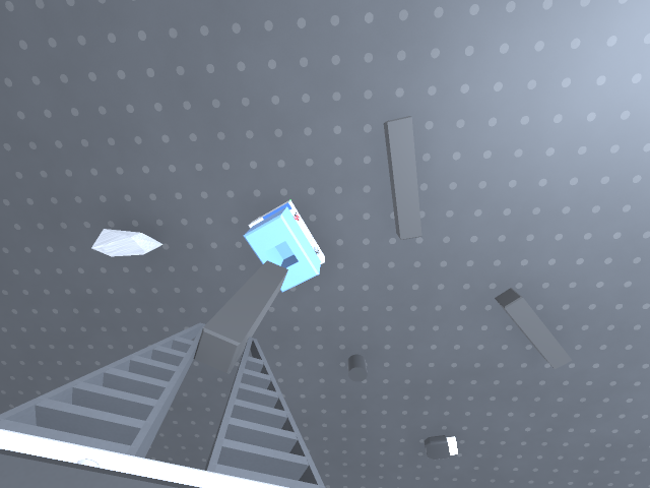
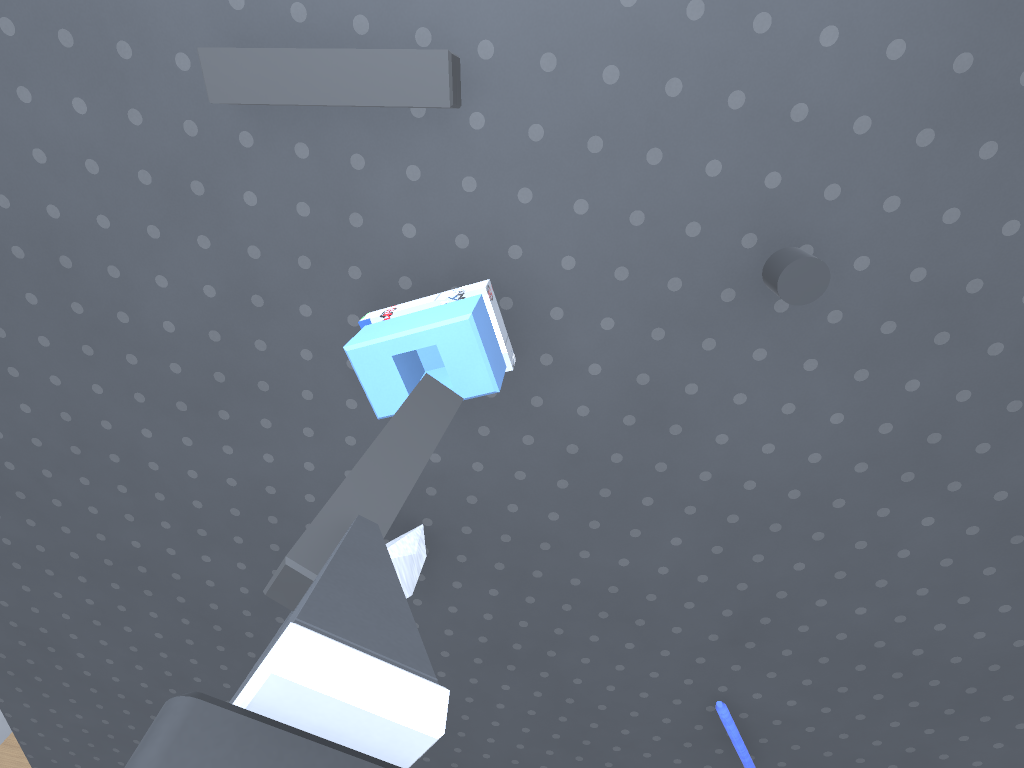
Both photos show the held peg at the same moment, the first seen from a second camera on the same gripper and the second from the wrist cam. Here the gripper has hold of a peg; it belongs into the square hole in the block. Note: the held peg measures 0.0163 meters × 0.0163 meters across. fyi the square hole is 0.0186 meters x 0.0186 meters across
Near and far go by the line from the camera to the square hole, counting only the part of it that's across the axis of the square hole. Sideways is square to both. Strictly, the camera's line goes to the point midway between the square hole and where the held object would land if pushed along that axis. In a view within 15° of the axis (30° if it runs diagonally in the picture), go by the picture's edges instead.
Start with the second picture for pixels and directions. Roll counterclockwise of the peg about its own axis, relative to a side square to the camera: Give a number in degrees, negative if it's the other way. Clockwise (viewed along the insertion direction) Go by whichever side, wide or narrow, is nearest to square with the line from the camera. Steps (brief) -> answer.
Across its tip, its midline runs from [419, 388] to [451, 410]
Square to the camera, that would run from [418, 388] to [451, 409]
So it's rolled about 2° clockwise
Answer: -2

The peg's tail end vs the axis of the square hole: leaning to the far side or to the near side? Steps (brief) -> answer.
Tip at [435, 399]
50 mm back along its center line: [376, 487]
If it were straight, that would be at [393, 484]
The difference has a component of 11.0 px to the far side
At about 2.7 px/mm, that's 11.0 / 2.7 = 4.1 mm
Its tail end leans asin(4.1 / 50) = 5° that way, so its tip points to the near side
Answer: Far side

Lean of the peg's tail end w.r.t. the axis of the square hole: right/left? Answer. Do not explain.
Left

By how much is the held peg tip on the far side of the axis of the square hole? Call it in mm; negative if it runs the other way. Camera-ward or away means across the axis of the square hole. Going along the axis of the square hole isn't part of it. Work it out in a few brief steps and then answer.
The second picture: tip at [435, 399], square hole at [422, 371]
The first picture: tip at [274, 274], square hole at [281, 256]
Let g be the gap along the axis, d the offset away from the second picture's camera, and s the offset to the right in the second picture
s ≈ 9.0 mm
In the second picture it looks 6.3 mm out along the axis: 0.5 g + 0.86 d - 0.04 s = 6.3
In the first picture it looks 0.7 mm across the axis (right is positive): -0.99 d + 0.16 s = 0.7
Solving: g = 12.0 mm, d = 0.7 mm
Answer: 0.7

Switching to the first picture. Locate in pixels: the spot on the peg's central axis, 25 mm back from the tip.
[263, 289]

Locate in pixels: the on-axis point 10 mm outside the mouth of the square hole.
[278, 262]

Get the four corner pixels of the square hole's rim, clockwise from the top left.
[264, 252], [285, 240], [298, 261], [277, 272]

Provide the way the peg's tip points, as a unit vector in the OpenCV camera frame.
[0.11, -0.26, 0.96]

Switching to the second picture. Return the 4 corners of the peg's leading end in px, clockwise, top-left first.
[428, 374], [461, 397], [442, 422], [410, 400]

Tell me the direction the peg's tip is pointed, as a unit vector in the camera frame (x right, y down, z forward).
[0.20, -0.48, 0.85]

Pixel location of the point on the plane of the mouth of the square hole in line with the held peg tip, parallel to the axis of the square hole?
[442, 384]

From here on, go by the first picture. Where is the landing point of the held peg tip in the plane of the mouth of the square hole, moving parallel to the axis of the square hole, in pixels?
[277, 267]
